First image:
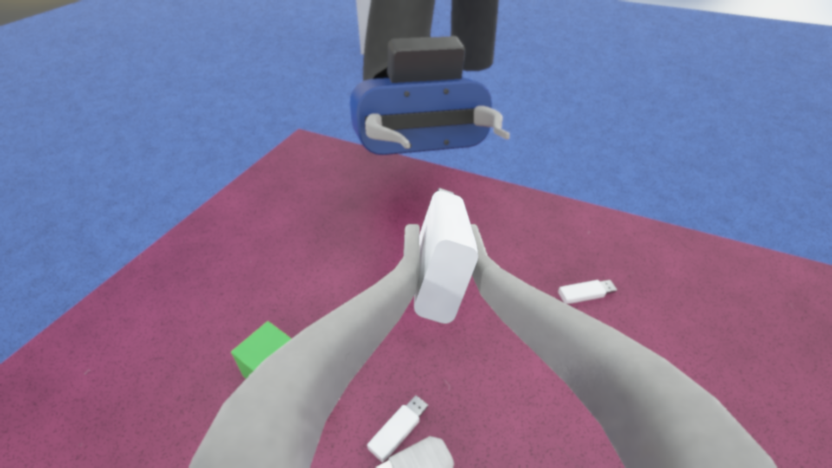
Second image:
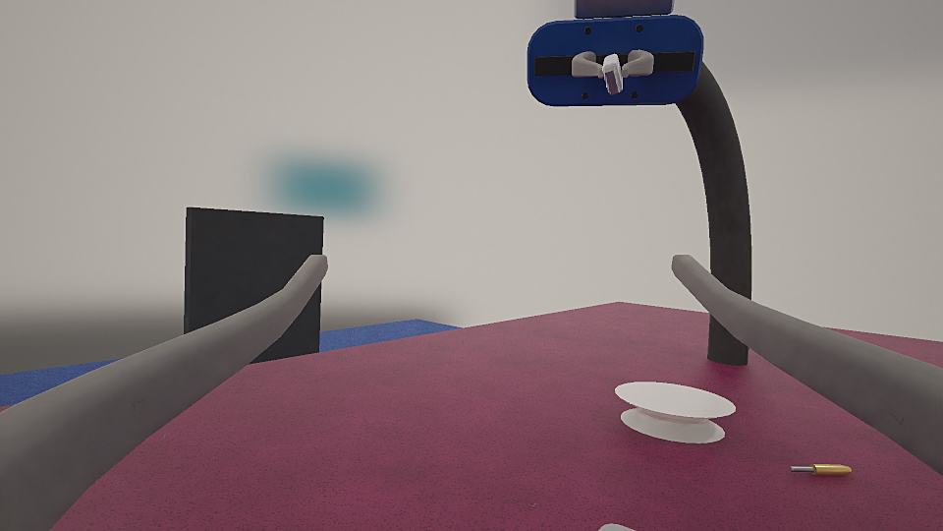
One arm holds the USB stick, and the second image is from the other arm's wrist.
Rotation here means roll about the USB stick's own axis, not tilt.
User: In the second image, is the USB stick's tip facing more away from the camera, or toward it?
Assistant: Toward

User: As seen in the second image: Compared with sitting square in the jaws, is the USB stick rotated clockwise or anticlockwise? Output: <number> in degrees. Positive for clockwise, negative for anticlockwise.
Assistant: -18
